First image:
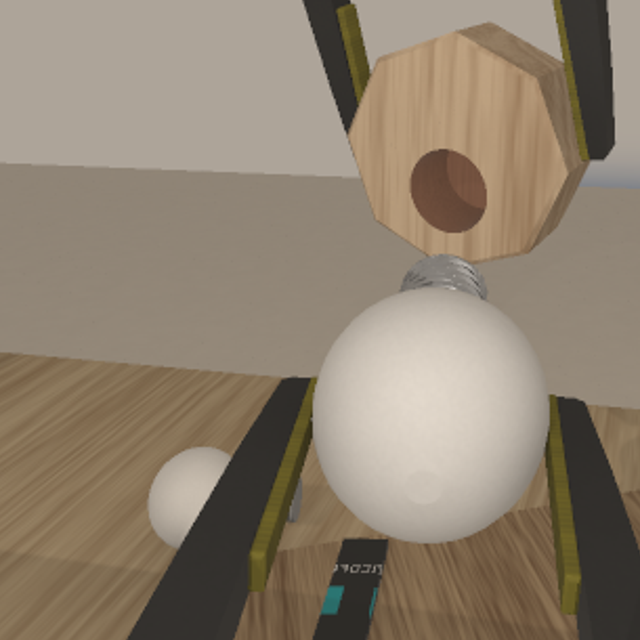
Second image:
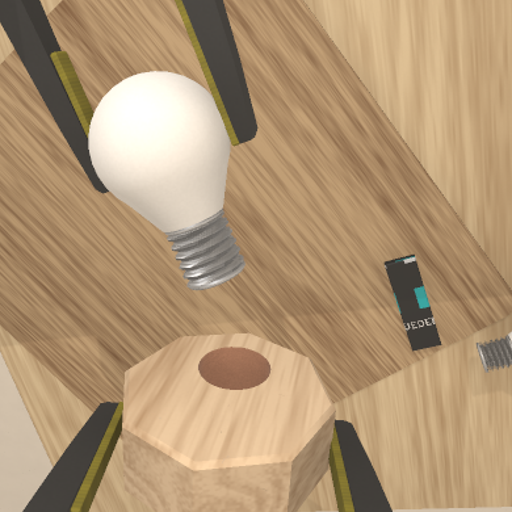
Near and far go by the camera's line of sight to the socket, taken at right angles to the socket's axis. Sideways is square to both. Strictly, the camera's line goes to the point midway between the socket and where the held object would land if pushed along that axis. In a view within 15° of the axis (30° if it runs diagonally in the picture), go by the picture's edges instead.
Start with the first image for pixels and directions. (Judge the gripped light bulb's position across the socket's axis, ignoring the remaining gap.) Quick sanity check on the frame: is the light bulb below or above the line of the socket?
Below
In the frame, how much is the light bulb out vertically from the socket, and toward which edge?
16 mm, toward the bottom edge
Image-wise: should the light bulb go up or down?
Up
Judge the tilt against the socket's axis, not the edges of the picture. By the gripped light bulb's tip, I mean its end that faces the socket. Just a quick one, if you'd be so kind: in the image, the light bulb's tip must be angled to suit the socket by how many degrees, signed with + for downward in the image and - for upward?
+17°
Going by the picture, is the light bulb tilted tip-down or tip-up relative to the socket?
tip-up
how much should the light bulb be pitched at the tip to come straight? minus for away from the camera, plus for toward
+19°
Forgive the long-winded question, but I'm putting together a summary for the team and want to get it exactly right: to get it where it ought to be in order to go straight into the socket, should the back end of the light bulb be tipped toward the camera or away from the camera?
Away
